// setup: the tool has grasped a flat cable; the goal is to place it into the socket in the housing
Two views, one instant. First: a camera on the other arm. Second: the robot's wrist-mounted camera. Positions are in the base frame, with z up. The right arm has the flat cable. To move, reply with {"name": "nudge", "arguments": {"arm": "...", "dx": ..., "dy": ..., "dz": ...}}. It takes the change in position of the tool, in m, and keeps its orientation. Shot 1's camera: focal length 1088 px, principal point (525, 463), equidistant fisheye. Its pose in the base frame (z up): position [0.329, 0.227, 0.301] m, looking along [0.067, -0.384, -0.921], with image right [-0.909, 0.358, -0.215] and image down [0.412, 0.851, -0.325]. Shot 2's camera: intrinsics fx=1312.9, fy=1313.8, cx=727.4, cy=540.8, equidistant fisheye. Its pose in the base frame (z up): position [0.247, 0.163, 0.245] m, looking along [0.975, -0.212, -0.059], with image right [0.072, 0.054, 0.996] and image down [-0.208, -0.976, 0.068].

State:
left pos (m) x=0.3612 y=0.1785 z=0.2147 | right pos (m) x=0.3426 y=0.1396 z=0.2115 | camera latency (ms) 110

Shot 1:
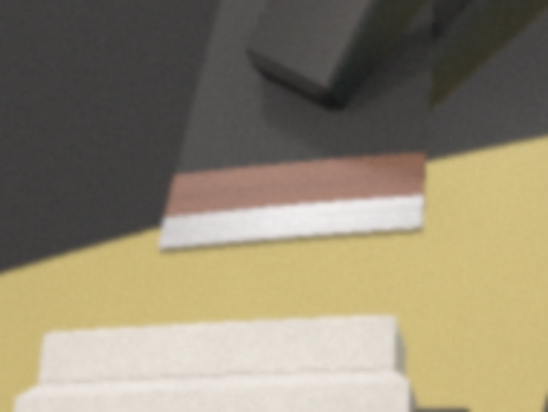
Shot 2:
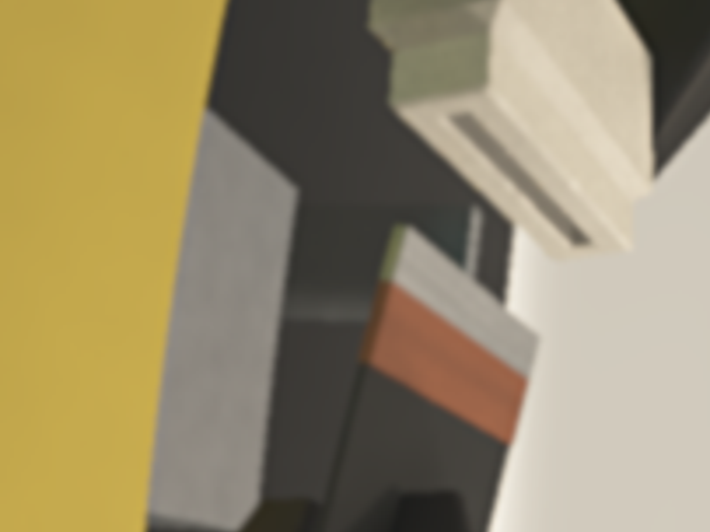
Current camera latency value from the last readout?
110 ms

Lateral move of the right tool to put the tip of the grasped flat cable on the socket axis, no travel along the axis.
{"name": "nudge", "arguments": {"arm": "right", "dx": 0.0045, "dy": -0.0015, "dz": 0.0029}}

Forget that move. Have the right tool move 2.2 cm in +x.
{"name": "nudge", "arguments": {"arm": "right", "dx": 0.0220, "dy": 0.0000, "dz": 0.0000}}
